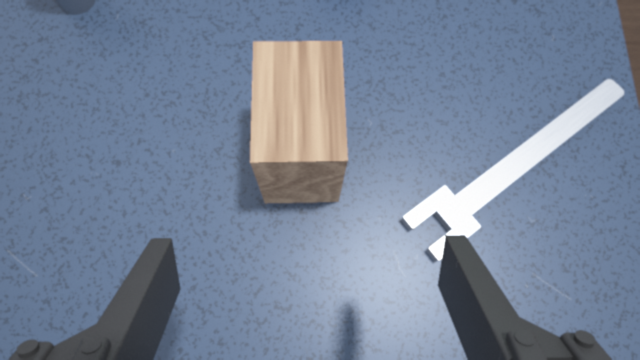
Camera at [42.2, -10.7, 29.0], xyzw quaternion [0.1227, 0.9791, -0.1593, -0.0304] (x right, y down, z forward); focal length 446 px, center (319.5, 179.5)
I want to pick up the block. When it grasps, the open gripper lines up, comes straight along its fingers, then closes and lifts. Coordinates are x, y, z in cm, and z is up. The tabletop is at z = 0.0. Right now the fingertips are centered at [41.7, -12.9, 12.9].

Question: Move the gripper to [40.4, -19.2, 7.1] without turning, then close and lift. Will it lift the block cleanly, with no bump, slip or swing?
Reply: Yes
